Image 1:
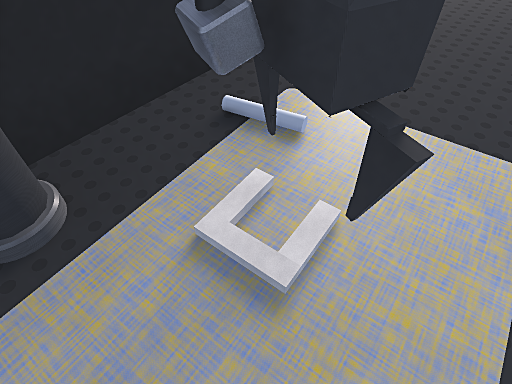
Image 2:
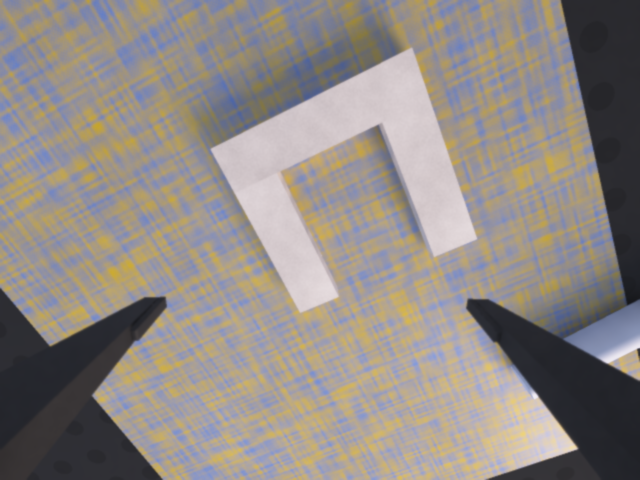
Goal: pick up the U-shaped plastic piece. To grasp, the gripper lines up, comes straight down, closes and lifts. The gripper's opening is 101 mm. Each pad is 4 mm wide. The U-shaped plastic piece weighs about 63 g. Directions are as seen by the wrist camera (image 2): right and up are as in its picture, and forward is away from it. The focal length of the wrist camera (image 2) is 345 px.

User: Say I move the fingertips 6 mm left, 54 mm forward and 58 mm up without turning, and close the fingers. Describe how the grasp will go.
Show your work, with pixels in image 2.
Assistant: Open fingertips: (202, 164) and (406, 166)
Their height above the table: 8 mm
Way in: a finger hits the U-shaped plastic piece at (410, 163).
Answer: A finger hits the U-shaped plastic piece on the way in.
